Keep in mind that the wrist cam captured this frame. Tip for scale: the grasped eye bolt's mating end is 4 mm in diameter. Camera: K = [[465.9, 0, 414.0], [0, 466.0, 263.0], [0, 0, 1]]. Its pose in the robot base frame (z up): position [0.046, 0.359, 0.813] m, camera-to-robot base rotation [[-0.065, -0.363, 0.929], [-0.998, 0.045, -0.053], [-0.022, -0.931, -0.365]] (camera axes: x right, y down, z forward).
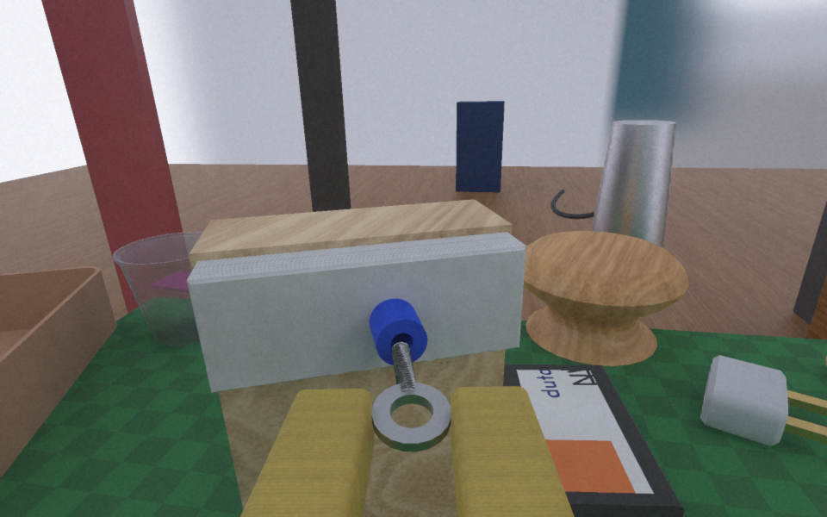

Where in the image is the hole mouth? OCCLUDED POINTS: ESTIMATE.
(402, 343)
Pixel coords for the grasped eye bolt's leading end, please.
(400, 348)
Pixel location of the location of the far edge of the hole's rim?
(405, 352)
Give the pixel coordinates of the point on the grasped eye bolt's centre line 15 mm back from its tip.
(408, 399)
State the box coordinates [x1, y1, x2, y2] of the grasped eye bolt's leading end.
[391, 341, 409, 355]
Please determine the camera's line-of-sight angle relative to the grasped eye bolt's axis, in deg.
40
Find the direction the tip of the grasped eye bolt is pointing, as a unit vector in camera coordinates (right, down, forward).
[-0.13, -0.49, 0.86]
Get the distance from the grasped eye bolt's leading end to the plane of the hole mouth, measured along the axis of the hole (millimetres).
0.5
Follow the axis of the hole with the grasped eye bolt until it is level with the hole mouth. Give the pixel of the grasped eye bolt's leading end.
(400, 347)
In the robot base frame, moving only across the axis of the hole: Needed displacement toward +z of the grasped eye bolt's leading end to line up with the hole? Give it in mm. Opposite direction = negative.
1.0
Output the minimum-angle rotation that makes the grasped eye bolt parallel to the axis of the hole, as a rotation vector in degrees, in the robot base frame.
[-1, 8, 5]
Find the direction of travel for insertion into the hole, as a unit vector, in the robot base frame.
[0.99, 0.16, 0.00]
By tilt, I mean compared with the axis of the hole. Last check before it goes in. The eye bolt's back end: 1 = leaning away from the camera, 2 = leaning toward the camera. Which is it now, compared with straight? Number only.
1
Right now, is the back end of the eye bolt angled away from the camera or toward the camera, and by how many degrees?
Away from the camera, 6 degrees
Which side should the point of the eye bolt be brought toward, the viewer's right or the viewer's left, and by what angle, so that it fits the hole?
The viewer's left, 7°
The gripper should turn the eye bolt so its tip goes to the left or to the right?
So the tip goes to the left.
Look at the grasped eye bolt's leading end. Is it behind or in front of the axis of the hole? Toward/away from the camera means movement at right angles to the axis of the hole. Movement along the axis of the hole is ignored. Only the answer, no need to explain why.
Behind
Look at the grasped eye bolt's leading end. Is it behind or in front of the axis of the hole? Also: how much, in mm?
0.8 mm behind
